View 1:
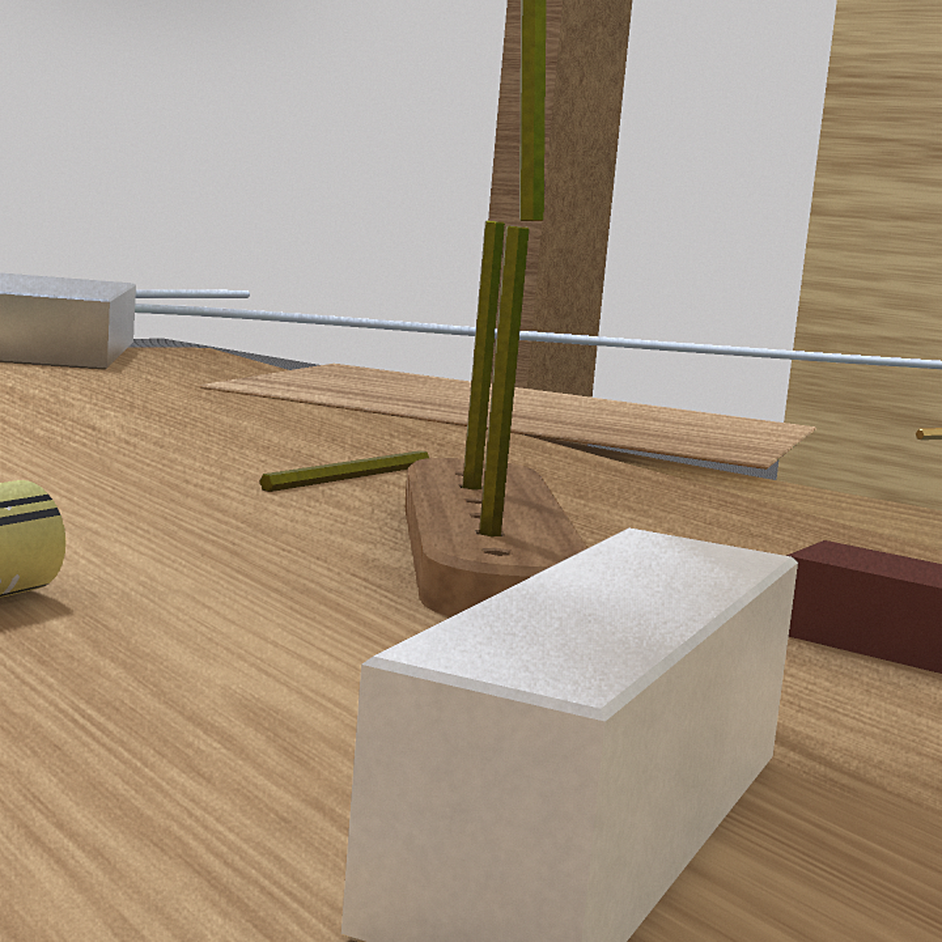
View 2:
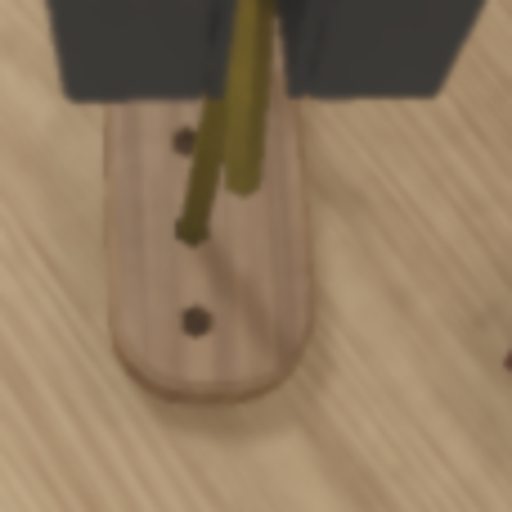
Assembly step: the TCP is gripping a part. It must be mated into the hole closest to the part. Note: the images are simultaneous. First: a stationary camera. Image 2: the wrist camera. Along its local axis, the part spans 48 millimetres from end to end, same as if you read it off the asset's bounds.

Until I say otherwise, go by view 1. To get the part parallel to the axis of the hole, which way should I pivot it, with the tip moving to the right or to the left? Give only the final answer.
left
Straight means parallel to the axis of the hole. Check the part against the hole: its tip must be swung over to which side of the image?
Left
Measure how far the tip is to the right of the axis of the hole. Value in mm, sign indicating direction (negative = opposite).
0.5
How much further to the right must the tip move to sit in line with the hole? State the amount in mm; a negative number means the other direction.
-0.5
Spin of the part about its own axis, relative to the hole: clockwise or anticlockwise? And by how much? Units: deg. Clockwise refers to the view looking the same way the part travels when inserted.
0.0°
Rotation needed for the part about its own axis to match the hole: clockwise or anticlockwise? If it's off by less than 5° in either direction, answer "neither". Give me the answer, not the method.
neither
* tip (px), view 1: [531, 221]
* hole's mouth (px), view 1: [497, 551]
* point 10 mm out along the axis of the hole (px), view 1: [504, 479]
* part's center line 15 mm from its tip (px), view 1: [532, 102]
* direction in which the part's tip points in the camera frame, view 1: [0.00, 0.98, 0.18]
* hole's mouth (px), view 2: [196, 321]
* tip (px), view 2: [242, 180]
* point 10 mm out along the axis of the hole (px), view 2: [204, 296]
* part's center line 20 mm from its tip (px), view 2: [248, 81]
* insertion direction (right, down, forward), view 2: [0.01, 0.28, 0.96]
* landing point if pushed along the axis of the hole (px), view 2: [200, 323]
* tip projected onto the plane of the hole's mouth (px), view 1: [500, 552]
